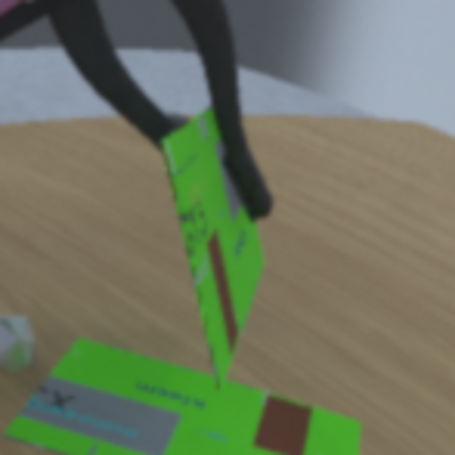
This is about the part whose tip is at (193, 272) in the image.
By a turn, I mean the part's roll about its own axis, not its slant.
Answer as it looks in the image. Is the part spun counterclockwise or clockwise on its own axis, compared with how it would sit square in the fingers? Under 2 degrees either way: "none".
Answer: Clockwise

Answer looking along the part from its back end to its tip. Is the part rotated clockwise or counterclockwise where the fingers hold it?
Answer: Counterclockwise

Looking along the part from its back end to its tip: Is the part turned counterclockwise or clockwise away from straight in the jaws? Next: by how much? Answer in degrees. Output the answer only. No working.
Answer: 12 degrees counterclockwise

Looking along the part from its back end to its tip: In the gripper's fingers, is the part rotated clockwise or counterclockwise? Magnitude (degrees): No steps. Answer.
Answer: 12 degrees counterclockwise

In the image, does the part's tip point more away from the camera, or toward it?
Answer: Toward
